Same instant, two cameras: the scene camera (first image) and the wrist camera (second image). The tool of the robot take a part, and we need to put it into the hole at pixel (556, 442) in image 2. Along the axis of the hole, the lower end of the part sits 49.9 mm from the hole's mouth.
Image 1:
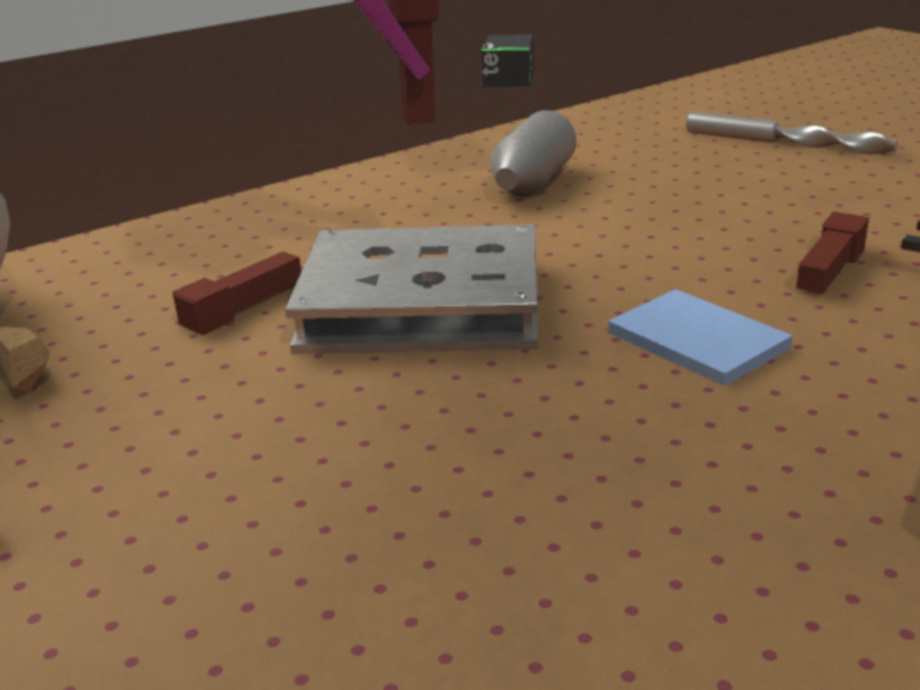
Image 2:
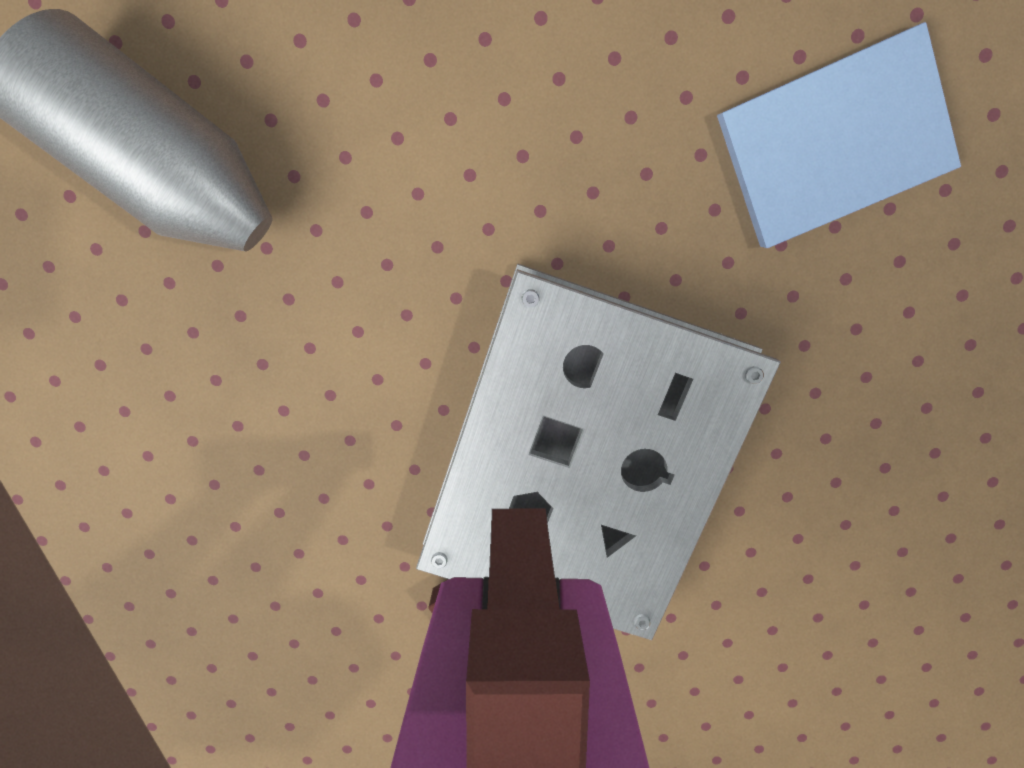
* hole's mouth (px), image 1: (433, 250)
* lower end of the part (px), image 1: (418, 119)
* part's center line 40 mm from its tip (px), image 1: (414, 11)
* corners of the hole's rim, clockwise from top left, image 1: (421, 245), (449, 244), (447, 256), (418, 257)
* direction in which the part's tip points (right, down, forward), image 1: [0.01, 0.87, 0.50]
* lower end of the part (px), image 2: (518, 532)
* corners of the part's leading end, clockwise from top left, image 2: (491, 507), (545, 507), (544, 556), (491, 556)
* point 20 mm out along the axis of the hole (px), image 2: (560, 471)
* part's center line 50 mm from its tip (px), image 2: (526, 714)
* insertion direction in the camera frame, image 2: [0.01, -0.27, 0.96]
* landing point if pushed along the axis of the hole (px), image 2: (519, 442)
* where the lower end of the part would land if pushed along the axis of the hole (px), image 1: (427, 241)
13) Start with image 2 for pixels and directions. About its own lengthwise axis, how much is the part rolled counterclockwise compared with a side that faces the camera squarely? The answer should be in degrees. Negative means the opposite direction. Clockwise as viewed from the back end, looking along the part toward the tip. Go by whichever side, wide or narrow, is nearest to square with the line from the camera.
-3
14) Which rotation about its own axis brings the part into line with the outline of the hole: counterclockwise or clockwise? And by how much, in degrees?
clockwise, 18°
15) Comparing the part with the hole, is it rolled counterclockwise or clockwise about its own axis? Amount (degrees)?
counterclockwise, 18°
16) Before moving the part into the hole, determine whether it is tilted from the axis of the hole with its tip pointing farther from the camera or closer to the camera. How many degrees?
farther, 2°
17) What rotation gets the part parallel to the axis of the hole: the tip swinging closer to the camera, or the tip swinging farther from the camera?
closer
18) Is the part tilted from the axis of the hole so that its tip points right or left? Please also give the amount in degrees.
left, 2°
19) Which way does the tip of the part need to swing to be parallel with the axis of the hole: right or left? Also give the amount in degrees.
right, 2°
